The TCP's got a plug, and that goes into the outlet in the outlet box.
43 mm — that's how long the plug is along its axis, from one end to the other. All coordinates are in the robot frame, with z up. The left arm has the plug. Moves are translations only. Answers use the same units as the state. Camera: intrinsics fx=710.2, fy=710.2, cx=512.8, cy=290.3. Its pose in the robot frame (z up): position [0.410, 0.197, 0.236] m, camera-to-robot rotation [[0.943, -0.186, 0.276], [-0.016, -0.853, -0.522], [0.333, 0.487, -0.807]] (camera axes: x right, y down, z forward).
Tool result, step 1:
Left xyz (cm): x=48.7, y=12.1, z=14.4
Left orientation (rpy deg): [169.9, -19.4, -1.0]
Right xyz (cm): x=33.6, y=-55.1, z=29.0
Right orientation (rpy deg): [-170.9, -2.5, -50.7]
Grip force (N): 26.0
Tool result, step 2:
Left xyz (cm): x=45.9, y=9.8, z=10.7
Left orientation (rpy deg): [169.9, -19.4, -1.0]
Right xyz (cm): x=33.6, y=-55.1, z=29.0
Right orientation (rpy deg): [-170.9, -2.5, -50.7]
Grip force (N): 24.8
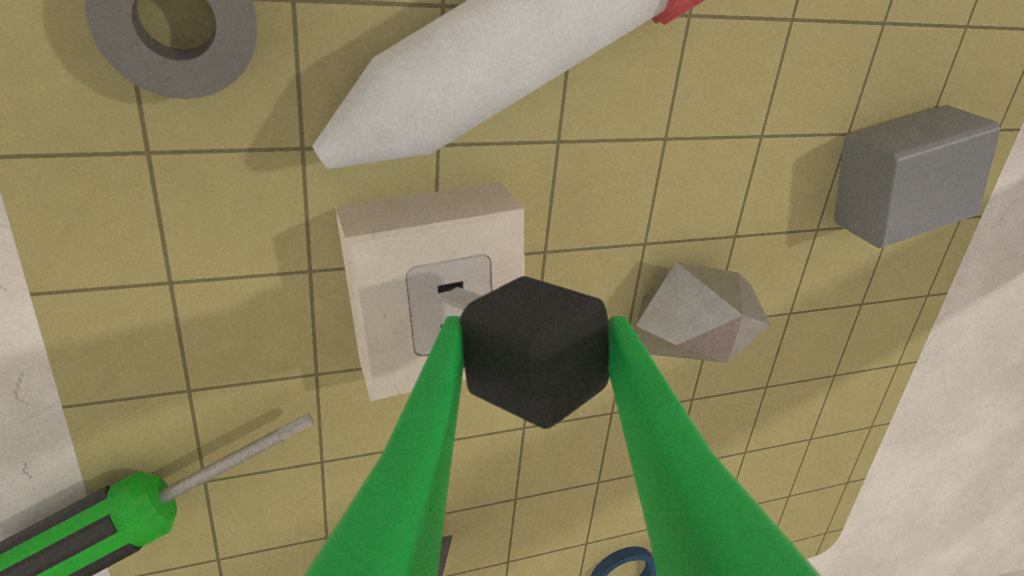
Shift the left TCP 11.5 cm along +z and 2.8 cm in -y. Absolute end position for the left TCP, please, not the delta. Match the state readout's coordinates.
x=45.9, y=7.0, z=22.2

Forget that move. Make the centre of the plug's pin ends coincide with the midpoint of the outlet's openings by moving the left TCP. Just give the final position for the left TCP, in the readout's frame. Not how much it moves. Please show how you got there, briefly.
Now at x=45.9, y=9.8, z=10.7
Move by x=0.3, y=-0.5, z=-1.1
x: 45.9 + 0.3 = 46.2
y: 9.8 - 0.5 = 9.3
z: 10.7 - 1.1 = 9.6
Answer: x=46.2, y=9.3, z=9.6
